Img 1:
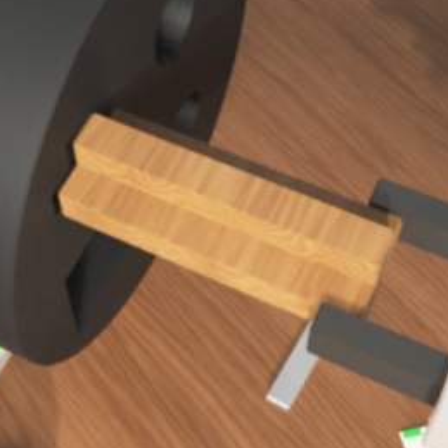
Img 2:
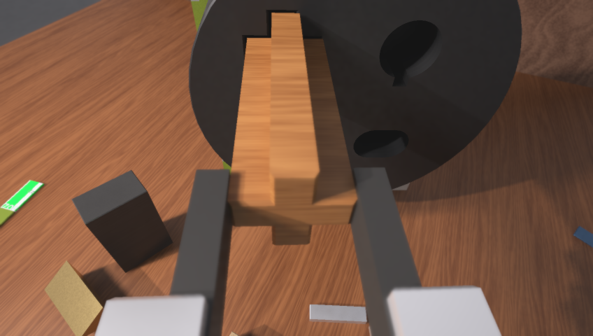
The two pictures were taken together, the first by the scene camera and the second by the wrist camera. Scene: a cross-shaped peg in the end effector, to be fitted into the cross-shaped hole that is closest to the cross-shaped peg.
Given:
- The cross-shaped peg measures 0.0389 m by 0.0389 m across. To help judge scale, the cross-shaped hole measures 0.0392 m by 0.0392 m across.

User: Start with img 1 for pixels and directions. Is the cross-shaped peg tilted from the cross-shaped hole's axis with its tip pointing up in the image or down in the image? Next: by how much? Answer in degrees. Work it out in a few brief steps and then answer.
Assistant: Tip at (86,159)
50 mm back along its center line: (219,213)
If it were straight, that would be at (219,213)
The difference has a component of 0.1 px down in the image
At about 3.05 px/mm, that's 0.1 / 3.05 = 0.0 mm
Its tail end leans asin(0.0 / 50) = 0° that way
So: 0°

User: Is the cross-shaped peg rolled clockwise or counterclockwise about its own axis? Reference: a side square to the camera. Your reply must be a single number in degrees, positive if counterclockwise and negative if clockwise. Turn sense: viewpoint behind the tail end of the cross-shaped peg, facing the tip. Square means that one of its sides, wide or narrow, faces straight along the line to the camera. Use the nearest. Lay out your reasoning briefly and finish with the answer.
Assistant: Across its tip, its midline runs from (60,200) to (112,120)
Square to the camera, that would run from (66,209) to (106,110)
So it's rolled about 28° clockwise
So: -28

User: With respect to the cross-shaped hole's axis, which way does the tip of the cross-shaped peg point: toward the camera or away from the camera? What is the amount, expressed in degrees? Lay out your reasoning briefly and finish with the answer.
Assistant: If it were straight, the cross-shaped peg would be seen about 70° from end-on
It's seen about 70° from end-on
Its tail end leans 70 - 70 = 0°
So: 0°

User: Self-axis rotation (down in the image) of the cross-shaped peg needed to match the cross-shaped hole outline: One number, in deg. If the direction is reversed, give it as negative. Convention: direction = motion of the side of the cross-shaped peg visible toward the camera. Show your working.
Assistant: Across its tip, its midline runs from (60,200) to (112,120)
Matched to the cross-shaped hole, that would run from (60,200) to (112,120)
So it's rolled about 0°
So: 0

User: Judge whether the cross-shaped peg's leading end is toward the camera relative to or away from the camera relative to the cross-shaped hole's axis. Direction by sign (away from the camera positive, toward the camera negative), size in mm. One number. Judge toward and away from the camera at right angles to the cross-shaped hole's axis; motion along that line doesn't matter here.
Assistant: 0.5
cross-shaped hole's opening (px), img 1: (84,163)
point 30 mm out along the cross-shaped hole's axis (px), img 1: (162,195)
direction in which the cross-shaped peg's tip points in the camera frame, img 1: [-0.88, -0.35, 0.31]
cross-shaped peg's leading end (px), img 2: (285,49)
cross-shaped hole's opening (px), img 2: (282,50)
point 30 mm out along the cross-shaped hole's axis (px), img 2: (283,81)
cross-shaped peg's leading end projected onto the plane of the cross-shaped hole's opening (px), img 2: (285,49)
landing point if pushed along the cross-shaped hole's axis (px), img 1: (86,159)

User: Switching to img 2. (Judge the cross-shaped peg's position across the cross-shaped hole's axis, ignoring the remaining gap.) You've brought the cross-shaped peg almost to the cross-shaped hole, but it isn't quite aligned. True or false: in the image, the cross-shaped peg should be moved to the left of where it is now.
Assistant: True

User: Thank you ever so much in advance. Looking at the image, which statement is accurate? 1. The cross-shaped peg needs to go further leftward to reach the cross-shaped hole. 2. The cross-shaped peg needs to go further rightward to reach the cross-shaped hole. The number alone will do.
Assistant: 1
